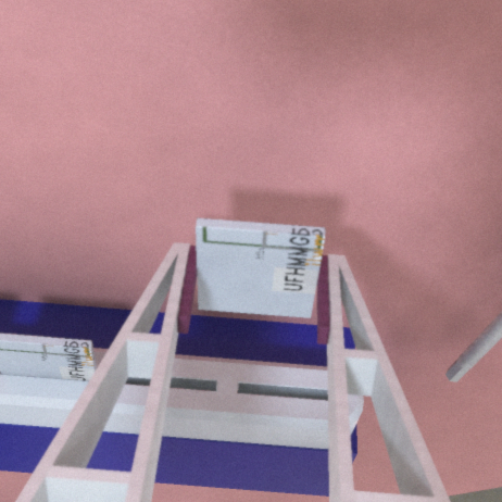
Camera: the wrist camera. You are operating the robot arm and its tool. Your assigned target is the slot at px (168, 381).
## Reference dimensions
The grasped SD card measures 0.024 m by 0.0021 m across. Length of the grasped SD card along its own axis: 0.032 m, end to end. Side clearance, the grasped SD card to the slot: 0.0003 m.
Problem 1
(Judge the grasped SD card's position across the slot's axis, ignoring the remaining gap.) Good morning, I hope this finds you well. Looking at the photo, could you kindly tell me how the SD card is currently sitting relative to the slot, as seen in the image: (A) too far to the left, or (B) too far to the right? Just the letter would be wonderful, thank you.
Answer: B
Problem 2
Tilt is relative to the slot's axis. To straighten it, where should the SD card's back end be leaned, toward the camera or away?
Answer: It should be leaned toward the camera.
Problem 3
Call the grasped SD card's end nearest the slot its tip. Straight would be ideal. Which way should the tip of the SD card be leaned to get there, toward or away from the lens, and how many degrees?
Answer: Away from the lens, 2°
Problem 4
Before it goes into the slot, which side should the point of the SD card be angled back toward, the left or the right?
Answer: It should be angled back toward the left.
